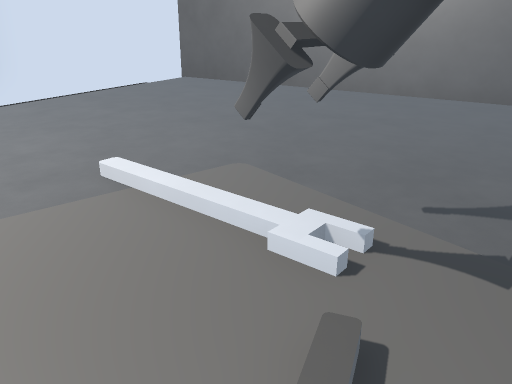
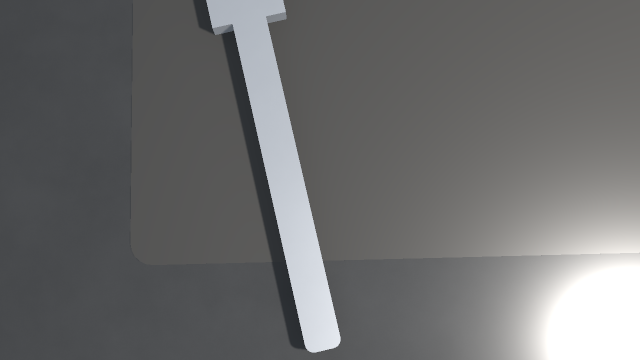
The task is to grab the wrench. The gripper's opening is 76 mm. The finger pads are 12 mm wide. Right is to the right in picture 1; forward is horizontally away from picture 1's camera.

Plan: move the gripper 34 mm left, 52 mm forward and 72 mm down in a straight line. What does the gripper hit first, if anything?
Nothing
